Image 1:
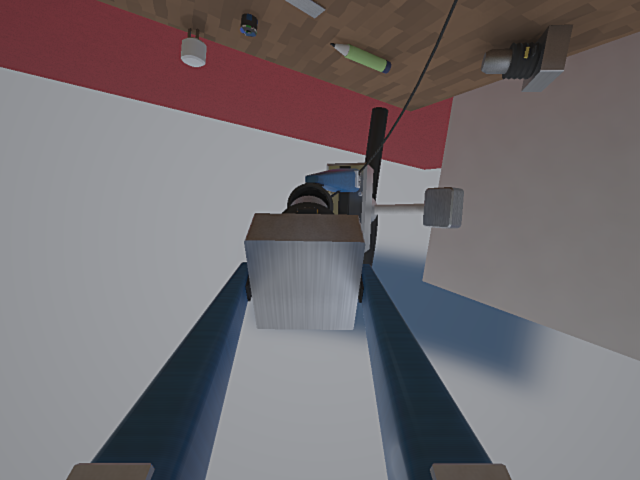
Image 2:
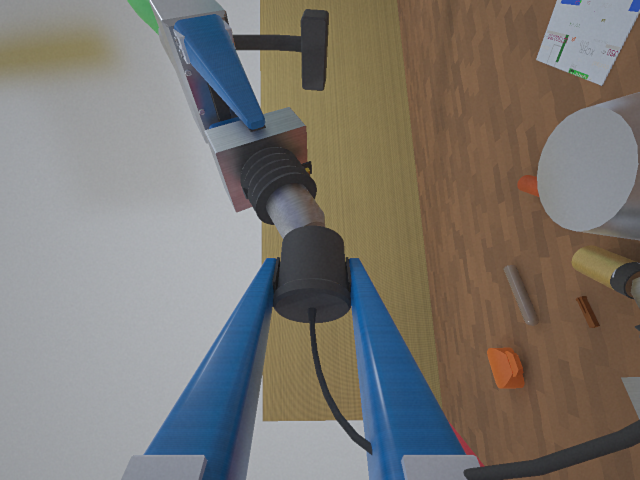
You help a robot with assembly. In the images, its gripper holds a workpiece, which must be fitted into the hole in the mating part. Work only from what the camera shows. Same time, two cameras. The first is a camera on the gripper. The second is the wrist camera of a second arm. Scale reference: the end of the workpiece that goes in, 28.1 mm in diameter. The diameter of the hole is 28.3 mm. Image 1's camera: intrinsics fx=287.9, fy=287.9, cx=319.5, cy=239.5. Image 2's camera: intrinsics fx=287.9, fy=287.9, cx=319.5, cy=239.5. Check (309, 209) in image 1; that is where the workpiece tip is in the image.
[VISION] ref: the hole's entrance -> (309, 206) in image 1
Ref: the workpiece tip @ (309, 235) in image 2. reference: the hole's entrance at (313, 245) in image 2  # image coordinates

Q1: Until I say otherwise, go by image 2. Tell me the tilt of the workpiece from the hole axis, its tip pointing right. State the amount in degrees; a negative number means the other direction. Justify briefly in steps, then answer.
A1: Tip at (309, 235)
50 mm back along its center line: (274, 180)
If it were straight, that would be at (310, 176)
The difference has a component of 36.2 px left
At about 1.51 px/mm, that's 36.2 / 1.51 = 24.0 mm
Its tail end leans asin(24.0 / 50) = 29° that way, so its tip points right
Answer: 29
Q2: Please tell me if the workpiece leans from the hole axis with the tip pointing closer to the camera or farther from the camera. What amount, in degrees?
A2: Farther, 2 degrees
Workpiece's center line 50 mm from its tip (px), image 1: (307, 250)
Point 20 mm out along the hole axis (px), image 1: (307, 205)
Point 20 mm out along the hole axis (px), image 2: (313, 218)
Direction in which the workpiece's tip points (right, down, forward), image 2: [0.48, 0.72, -0.50]
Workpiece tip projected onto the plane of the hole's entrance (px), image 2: (308, 245)
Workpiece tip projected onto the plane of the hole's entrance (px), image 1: (309, 209)
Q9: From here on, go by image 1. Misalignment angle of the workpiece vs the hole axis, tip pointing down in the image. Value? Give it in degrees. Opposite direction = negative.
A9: -29
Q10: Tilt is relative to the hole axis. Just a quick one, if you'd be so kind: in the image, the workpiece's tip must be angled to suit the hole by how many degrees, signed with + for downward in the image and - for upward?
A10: +29°
